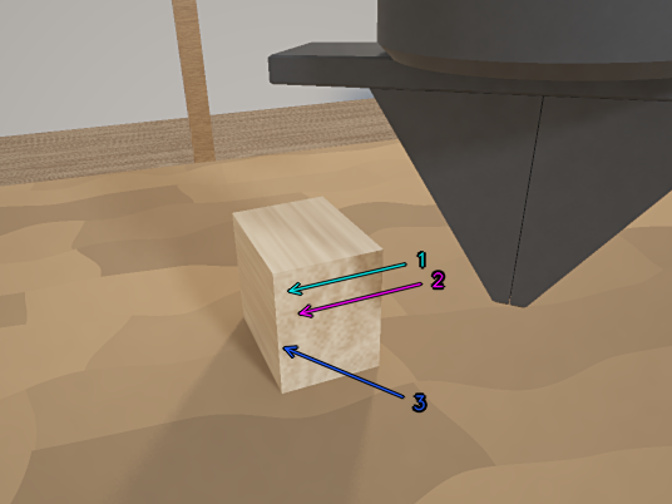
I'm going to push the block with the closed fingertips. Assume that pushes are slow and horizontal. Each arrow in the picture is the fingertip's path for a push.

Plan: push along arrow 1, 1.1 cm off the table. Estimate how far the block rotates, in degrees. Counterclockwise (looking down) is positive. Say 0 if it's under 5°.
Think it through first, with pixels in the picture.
The push goes from [404, 264] to [289, 291].
In the picture, it goes mostly left.
The center of mass is at [303, 287]. Projected to the push's height, it's at [304, 314].
The push's line passes above the center of mass.
Pushing left, above the center of mass, turns it counterclockwise.
Answer: 44
